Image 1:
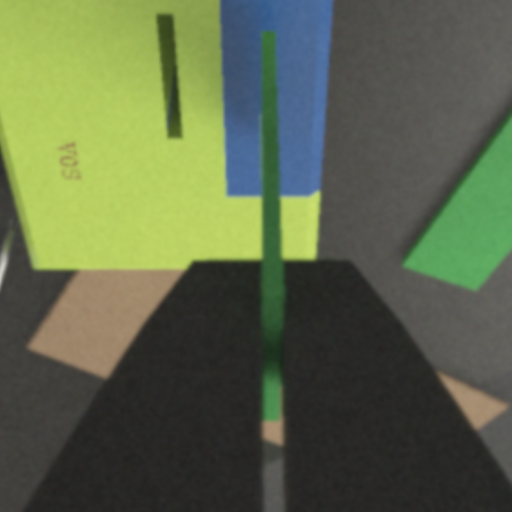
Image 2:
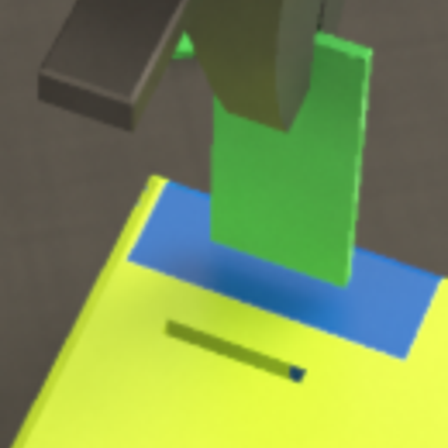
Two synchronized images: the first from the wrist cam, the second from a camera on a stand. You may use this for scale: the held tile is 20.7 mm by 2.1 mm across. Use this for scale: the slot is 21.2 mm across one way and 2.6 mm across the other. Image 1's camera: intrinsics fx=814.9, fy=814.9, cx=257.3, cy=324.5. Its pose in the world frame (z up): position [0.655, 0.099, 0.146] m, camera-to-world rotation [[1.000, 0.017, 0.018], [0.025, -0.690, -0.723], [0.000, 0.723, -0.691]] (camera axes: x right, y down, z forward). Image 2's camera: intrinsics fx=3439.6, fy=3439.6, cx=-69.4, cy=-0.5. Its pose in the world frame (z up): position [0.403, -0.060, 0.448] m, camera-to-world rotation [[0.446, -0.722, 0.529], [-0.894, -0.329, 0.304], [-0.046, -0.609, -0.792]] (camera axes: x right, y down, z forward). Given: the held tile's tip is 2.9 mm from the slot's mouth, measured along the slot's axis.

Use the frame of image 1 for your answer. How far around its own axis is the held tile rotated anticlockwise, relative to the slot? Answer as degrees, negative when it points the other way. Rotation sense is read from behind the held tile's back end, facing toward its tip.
0
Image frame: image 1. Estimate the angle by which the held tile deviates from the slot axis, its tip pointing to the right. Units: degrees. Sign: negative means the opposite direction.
0
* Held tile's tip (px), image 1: [267, 94]
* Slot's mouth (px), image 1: [170, 79]
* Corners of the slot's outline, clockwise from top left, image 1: [155, 13], [173, 13], [183, 138], [167, 138]
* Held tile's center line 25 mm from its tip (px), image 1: [269, 194]
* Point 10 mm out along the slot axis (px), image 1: [165, 115]
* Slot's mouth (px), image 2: [233, 351]
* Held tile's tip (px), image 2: [279, 259]
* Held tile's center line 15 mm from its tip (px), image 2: [283, 200]
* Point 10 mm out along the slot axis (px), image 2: [235, 313]
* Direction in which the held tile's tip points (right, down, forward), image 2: [0.05, 0.61, 0.79]
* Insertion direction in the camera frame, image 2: [0.05, 0.61, 0.79]
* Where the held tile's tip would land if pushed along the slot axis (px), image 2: [278, 270]
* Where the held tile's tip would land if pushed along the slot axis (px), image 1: [267, 84]
